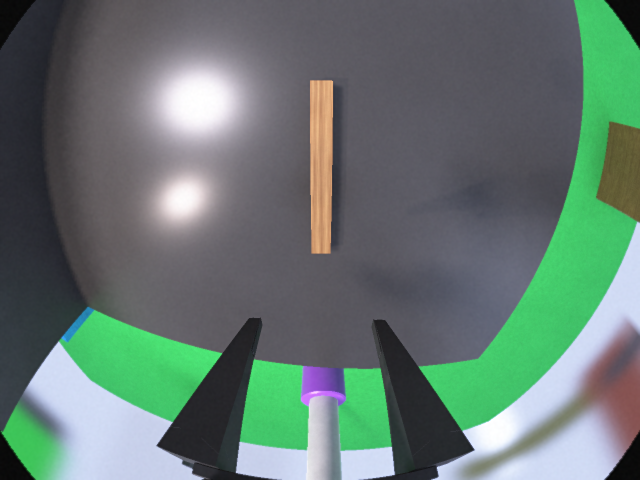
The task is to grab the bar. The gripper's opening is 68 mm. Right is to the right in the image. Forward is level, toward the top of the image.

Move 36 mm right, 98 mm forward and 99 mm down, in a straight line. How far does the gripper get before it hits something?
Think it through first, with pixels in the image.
Path of the gripper's tip: (317, 323) to (361, 142)
Height above the table: 123 mm to 24 mm
Nothing is in the way.
Answer: All the way

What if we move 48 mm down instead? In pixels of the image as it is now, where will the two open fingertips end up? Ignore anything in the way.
(274, 276) and (361, 278)

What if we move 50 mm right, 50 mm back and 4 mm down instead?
(338, 362) and (420, 355)

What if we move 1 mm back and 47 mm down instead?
(274, 278) and (361, 279)

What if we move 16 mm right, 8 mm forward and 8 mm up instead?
(284, 323) and (402, 322)

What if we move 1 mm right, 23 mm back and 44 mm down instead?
(278, 302) and (360, 303)

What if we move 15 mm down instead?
(266, 305) and (368, 306)

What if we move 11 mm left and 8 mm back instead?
(247, 328) and (353, 332)

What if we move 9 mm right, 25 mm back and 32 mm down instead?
(285, 314) and (372, 315)
